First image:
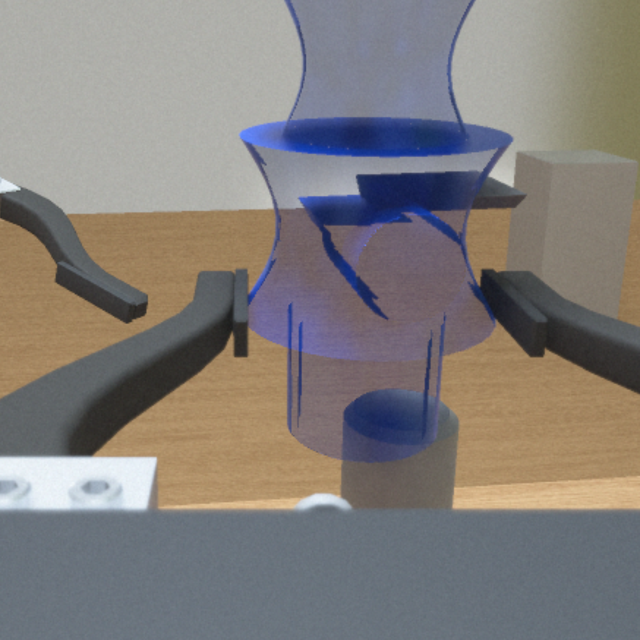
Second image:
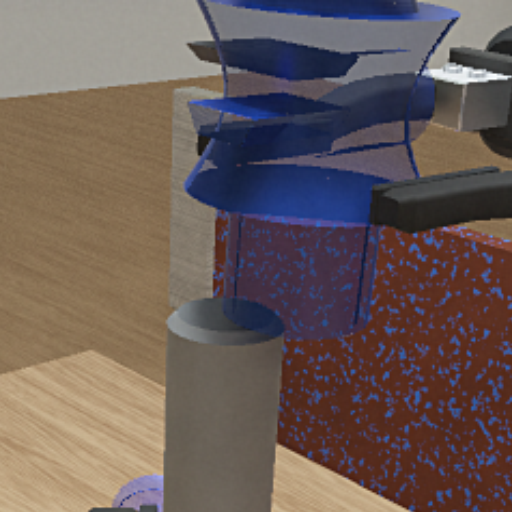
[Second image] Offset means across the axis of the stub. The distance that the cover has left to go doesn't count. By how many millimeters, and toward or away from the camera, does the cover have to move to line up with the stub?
1.4 mm away from the camera.
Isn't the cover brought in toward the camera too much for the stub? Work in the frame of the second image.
Yes
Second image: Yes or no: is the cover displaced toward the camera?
Yes
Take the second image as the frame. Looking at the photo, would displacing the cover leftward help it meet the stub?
Yes
